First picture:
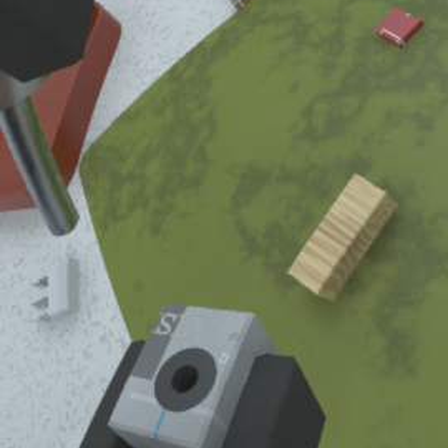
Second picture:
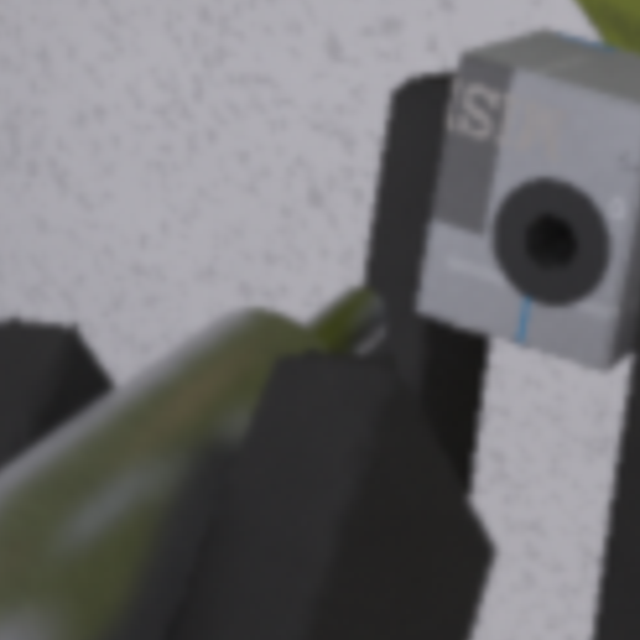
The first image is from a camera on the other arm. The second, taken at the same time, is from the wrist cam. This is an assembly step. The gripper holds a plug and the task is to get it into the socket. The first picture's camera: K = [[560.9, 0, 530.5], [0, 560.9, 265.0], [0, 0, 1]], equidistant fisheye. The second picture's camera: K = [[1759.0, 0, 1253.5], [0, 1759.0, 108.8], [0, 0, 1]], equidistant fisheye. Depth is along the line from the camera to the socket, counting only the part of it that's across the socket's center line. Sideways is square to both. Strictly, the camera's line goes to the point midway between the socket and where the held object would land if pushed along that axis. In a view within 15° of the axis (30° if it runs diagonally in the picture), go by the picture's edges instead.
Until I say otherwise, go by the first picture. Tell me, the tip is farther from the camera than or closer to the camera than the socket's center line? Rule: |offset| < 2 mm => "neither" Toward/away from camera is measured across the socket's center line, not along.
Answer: Farther
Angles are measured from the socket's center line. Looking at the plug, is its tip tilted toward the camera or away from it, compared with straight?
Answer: away
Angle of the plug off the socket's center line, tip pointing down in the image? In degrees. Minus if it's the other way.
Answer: 5.8
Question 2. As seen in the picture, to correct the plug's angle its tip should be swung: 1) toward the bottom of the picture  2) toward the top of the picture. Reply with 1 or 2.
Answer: 2
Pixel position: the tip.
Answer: (66, 227)
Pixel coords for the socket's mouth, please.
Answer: (184, 379)
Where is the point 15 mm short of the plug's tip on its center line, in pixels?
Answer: (16, 113)
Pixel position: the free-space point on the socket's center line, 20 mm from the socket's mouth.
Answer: (111, 286)
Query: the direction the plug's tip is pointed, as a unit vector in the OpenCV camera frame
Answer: [-0.15, 0.68, 0.72]
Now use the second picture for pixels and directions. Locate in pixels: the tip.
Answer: (362, 313)
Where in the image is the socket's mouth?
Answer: (550, 242)
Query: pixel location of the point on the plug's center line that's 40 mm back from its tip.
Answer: (98, 544)
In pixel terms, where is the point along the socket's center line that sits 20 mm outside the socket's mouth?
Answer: (446, 303)
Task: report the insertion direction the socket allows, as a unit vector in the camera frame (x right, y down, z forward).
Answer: [-0.01, -0.14, 0.99]
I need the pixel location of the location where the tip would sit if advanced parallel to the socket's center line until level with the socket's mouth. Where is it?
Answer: (525, 224)
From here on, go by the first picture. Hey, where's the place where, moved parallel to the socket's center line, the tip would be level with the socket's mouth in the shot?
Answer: (174, 371)
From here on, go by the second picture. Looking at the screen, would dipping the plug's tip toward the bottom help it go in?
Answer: Yes
